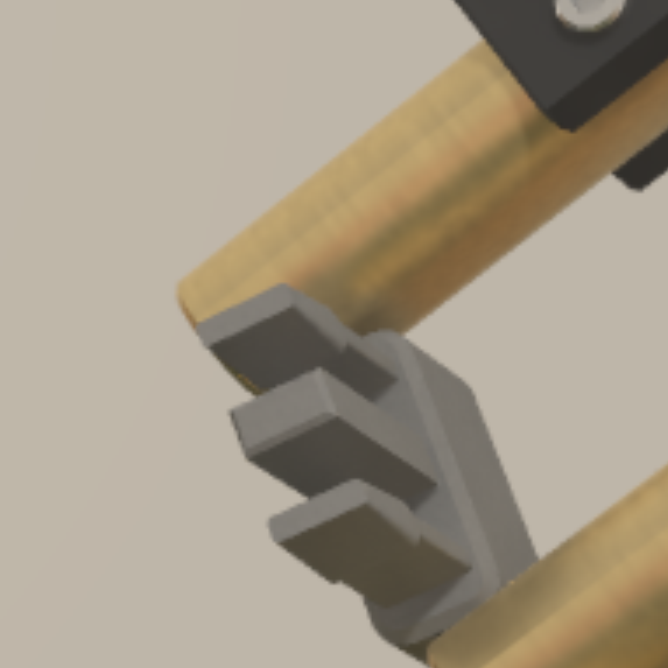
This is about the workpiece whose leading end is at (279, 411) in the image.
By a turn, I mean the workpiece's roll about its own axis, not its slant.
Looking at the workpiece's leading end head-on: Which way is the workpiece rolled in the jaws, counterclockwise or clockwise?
clockwise
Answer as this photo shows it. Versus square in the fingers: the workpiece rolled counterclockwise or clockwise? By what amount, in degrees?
clockwise, 14 deg
